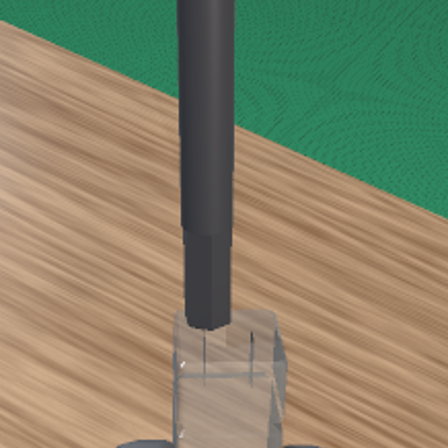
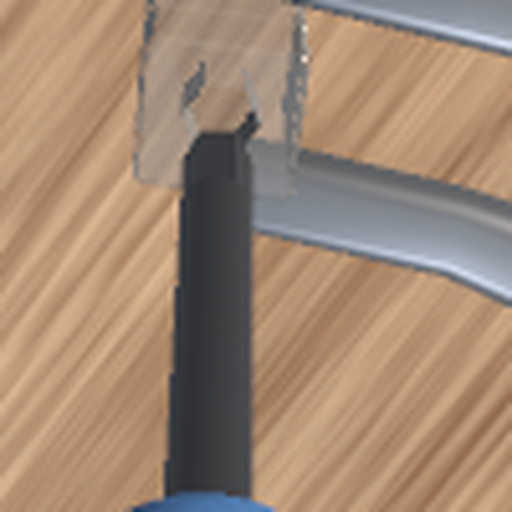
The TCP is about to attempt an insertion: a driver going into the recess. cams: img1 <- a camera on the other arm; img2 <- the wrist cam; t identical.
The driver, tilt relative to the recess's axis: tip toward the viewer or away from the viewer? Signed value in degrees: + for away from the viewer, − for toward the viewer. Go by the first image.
-0.6
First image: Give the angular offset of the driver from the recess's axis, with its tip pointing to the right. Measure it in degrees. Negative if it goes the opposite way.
1.5
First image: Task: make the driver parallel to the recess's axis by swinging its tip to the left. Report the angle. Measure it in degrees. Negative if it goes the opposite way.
1.5
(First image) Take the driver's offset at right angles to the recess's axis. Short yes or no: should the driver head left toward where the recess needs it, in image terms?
No
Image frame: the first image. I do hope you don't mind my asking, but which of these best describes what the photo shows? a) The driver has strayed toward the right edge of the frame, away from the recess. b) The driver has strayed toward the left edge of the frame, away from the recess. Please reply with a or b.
b
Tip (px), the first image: [207, 321]
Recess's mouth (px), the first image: [228, 334]
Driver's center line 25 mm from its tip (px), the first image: [206, 58]
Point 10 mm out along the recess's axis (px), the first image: [232, 240]
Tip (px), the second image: [217, 158]
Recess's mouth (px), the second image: [221, 121]
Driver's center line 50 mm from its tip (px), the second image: [208, 483]
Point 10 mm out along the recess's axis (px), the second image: [222, 169]
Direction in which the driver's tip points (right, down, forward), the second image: [-0.03, -0.58, 0.81]
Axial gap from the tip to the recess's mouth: 2 mm
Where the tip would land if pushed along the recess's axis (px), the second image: [217, 151]
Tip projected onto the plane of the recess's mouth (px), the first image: [207, 335]
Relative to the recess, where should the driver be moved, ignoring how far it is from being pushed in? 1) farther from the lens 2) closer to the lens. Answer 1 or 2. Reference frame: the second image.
2
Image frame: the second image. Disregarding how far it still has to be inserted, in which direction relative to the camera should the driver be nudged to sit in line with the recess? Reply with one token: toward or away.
toward
